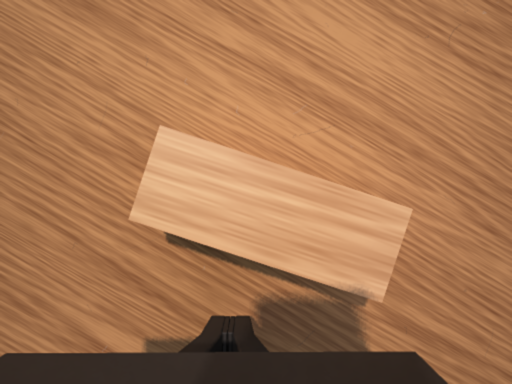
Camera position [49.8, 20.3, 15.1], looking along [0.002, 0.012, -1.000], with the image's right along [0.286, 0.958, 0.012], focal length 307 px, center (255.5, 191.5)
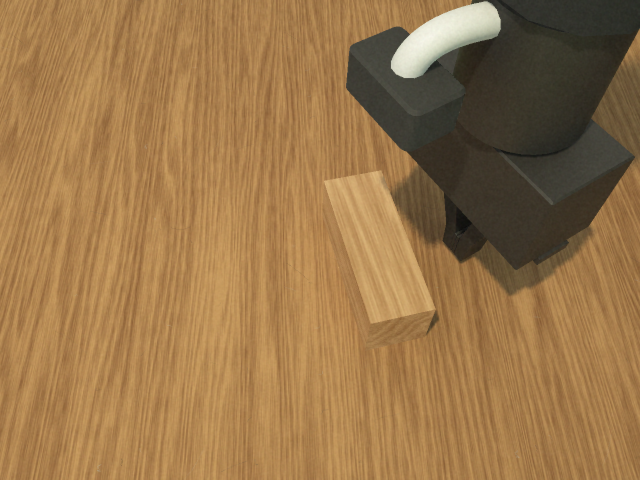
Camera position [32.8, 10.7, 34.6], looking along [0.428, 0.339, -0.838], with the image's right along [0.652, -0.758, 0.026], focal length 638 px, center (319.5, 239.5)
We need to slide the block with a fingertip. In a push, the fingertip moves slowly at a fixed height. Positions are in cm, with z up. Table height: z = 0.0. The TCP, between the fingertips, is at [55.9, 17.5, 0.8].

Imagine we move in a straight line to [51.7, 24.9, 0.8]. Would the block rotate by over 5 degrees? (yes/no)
yes
